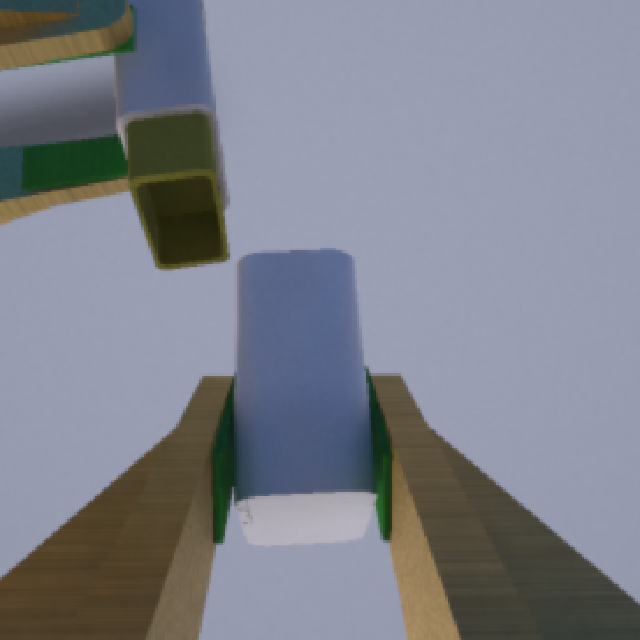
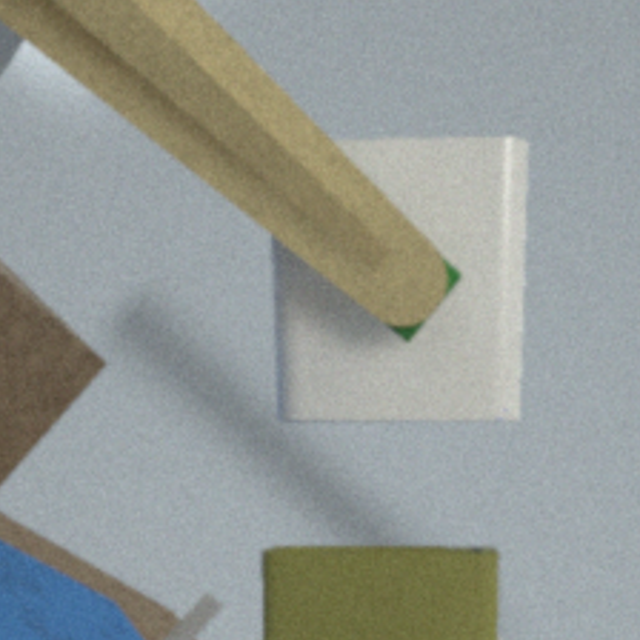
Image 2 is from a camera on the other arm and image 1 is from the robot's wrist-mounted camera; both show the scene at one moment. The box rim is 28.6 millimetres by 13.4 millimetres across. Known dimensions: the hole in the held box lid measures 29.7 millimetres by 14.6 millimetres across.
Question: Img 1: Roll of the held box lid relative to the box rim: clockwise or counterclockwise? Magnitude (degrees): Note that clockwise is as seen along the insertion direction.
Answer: 0 degrees

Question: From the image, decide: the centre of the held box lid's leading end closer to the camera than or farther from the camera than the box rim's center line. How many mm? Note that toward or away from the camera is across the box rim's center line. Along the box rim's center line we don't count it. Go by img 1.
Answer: Farther, 1.1 mm

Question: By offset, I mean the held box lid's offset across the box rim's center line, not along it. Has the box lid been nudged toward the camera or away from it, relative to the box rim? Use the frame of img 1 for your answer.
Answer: Away from it
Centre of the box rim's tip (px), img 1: (183, 224)
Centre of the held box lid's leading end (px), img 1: (296, 302)
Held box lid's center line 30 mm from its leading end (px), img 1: (304, 494)
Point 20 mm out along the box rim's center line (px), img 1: (193, 331)
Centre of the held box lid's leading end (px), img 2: (399, 419)
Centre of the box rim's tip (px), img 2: (382, 549)
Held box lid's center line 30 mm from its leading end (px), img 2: (399, 186)
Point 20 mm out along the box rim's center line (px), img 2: (383, 385)
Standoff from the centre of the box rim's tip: 17.1 mm
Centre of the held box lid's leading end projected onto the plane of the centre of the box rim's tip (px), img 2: (398, 541)
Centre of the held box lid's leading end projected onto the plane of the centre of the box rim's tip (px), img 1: (280, 215)
